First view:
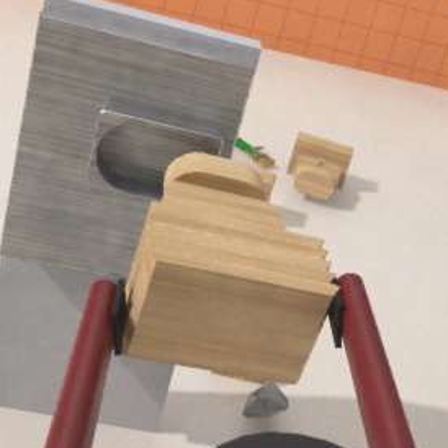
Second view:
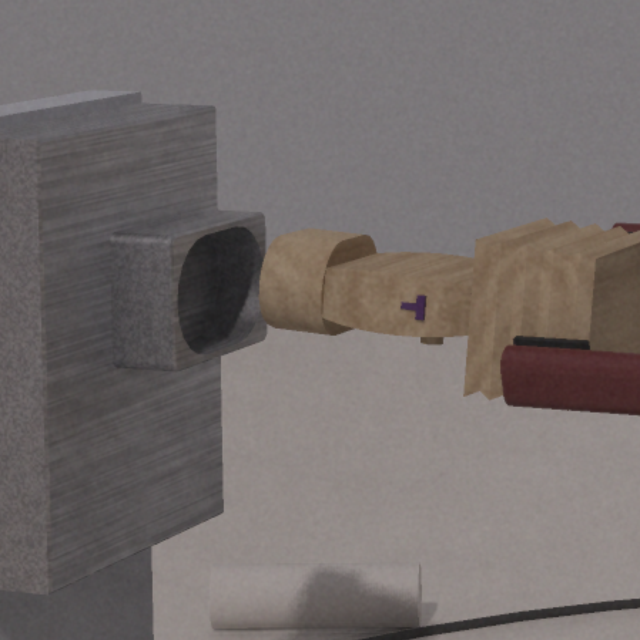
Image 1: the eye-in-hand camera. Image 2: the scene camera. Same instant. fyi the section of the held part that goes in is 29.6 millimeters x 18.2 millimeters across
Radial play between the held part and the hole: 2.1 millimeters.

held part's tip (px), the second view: (287, 276)
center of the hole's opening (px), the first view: (153, 163)
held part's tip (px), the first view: (214, 182)
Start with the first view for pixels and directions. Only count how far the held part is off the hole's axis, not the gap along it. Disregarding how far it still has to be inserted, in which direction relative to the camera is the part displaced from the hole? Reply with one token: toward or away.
away
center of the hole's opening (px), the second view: (221, 289)
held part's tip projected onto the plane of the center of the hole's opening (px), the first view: (214, 177)
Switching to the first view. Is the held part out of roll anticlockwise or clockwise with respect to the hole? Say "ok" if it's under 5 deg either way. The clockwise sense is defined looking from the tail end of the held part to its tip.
ok
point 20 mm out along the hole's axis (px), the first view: (148, 190)
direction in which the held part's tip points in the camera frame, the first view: [-0.13, -0.47, 0.87]
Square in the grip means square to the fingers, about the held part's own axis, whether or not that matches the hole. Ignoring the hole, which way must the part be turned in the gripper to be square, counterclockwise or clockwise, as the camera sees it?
It must be turned counterclockwise in the gripper.
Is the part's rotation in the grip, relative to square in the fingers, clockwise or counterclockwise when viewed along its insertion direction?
Clockwise
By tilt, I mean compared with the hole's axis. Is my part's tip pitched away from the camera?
No.
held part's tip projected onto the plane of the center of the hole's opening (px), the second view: (267, 275)
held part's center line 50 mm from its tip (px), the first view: (224, 282)
